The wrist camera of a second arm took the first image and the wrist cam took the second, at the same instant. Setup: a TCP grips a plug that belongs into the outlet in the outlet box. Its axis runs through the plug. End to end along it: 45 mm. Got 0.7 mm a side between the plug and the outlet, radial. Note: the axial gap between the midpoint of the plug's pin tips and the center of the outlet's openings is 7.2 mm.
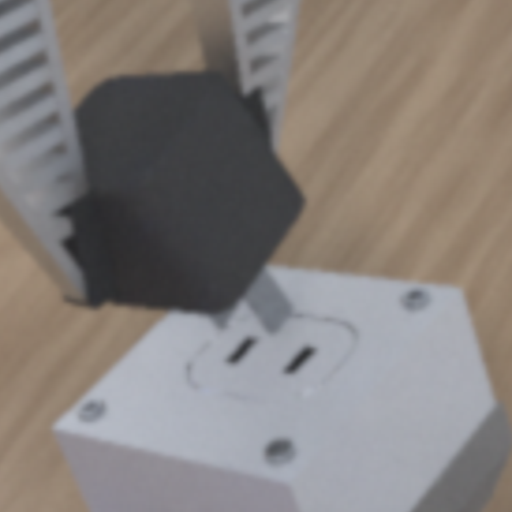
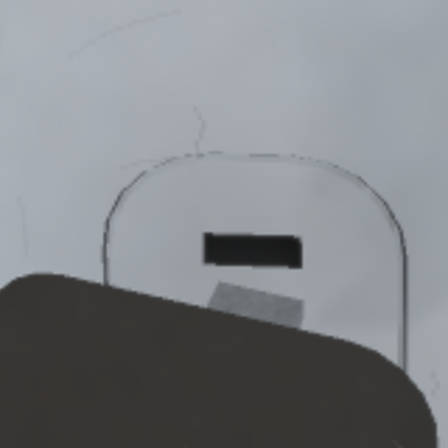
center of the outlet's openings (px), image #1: (270, 355)
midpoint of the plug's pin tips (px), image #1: (255, 319)
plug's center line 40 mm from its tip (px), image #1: (133, 153)
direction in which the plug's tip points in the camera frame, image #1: [0.56, 0.68, 0.47]
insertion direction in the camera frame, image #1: [0.37, 0.82, 0.45]
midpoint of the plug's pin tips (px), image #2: (258, 376)
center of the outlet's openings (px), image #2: (253, 320)
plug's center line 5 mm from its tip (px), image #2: (241, 418)
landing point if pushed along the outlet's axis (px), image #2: (259, 312)
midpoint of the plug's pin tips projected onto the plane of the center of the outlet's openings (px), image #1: (268, 353)
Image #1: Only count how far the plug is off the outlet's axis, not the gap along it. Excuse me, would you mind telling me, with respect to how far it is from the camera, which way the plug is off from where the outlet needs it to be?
Too far from the camera
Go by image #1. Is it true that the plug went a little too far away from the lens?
Yes
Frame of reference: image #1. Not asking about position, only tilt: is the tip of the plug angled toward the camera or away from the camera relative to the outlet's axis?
away
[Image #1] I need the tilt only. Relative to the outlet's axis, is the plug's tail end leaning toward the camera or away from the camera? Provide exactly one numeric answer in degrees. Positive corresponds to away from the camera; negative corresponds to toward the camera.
-5
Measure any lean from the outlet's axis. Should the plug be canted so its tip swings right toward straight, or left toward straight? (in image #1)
Left
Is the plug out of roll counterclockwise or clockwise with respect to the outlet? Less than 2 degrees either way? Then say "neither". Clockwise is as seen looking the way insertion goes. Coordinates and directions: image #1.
clockwise
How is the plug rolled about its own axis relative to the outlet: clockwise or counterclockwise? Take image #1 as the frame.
clockwise
